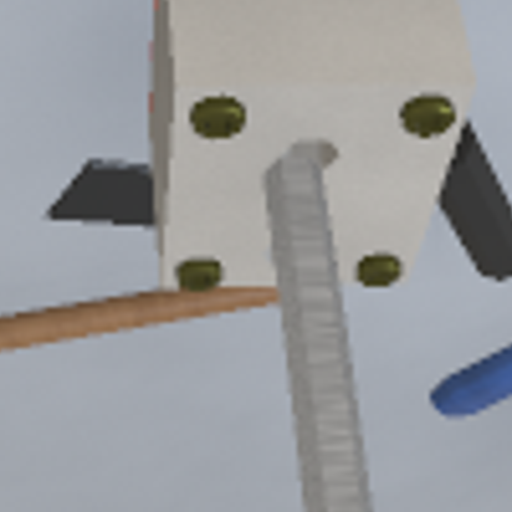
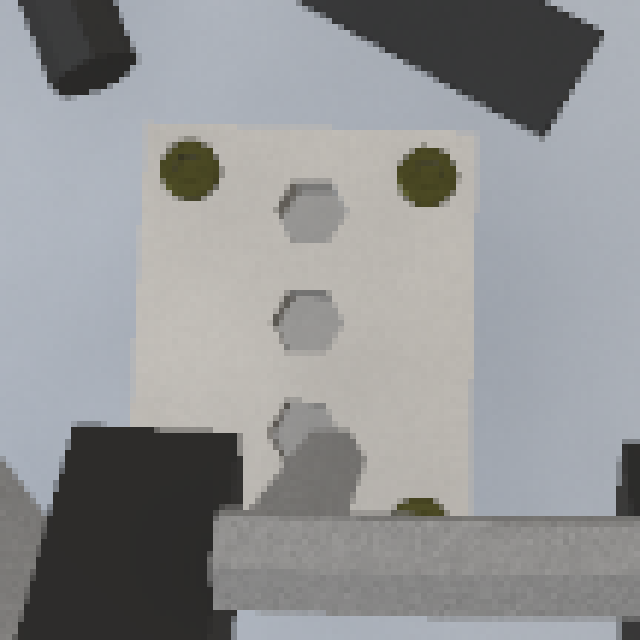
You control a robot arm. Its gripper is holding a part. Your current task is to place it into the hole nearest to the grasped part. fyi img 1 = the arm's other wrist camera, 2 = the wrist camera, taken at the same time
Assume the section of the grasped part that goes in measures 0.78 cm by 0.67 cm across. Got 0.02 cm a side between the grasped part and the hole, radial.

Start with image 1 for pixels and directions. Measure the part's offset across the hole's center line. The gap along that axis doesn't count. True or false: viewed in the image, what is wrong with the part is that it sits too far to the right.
False
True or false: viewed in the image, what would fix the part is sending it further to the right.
True
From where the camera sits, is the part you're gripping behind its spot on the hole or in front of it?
In front
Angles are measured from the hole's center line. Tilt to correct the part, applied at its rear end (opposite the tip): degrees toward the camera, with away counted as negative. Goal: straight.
-6°
